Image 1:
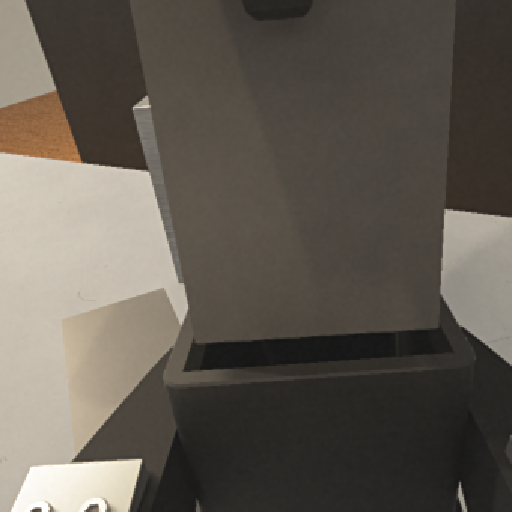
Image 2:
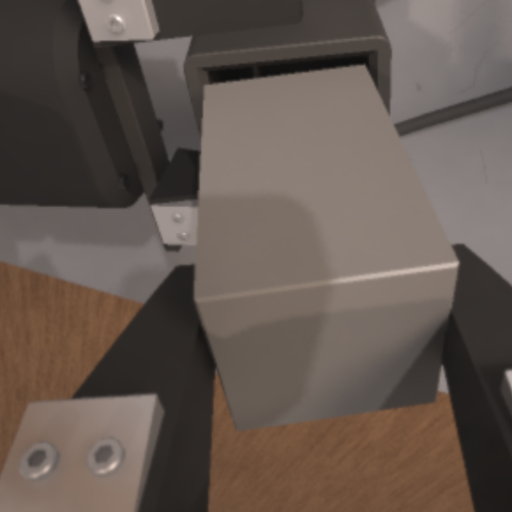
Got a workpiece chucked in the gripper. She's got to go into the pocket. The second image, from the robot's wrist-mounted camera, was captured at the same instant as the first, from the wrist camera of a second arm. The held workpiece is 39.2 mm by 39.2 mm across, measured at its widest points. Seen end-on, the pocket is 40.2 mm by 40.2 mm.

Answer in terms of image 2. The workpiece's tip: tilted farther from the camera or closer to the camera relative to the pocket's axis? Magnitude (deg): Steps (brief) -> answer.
Tip at (291, 141)
50 mm back along its center line: (318, 281)
If it were straight, that would be at (296, 283)
The difference has a component of 0.1 px farther from the camera
At about 3.47 px/mm, that's 0.1 / 3.47 = 0.0 mm
Its back end leans asin(0.0 / 50) = 0° that way
=> 0°

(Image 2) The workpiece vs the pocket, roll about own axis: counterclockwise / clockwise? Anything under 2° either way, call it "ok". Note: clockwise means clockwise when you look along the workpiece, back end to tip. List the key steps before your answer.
Across its tip, its midline runs from (220, 151) to (362, 132)
Matched to the pocket, that would run from (220, 151) to (362, 131)
So it's rolled about 1° clockwise
=> ok

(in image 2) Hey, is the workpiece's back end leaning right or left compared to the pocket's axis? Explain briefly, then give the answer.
Tip at (291, 141)
50 mm back along its center line: (318, 281)
If it were straight, that would be at (296, 283)
The difference has a component of 21.5 px right
At about 5.14 px/mm, that's 21.5 / 5.14 = 4.2 mm
Its back end leans asin(4.2 / 50) = 5° that way, so its tip points left
=> Right

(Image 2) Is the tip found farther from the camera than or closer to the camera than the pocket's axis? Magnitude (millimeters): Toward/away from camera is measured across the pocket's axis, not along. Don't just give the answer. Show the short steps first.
Image 2: tip at (291, 141), pocket at (295, 136)
Image 1: tip at (312, 287), pocket at (311, 294)
Let g be the gap along the axis, d the offset away from image 2's camera, and s the offset to the right in image 2
s ≈ -0.9 mm
In image 2 it looks 1.4 mm out along the axis: 0.54 g + 0.84 d + 0.01 s = 1.4
In image 1 it looks 1.3 mm out along the axis: 0.87 g - 0.03 d + 0.5 s = 1.3
Solving: g = 2.0 mm, d = 0.4 mm
=> Farther, 0.4 mm

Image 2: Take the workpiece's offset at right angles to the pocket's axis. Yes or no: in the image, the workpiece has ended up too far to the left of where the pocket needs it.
Yes

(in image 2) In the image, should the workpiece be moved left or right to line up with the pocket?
Right
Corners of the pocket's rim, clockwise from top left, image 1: (226, 259), (391, 246), (438, 346), (196, 363)
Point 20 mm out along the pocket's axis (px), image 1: (304, 200)
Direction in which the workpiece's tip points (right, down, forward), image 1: [0.08, 0.91, 0.40]
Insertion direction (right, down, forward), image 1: [0.08, 0.88, 0.47]
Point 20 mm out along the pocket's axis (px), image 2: (297, 181)
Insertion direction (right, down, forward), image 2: [-0.02, -0.64, 0.77]
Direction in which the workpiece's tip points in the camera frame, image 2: [-0.10, -0.64, 0.76]
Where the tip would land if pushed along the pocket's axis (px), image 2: (291, 137)
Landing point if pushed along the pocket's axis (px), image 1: (313, 296)
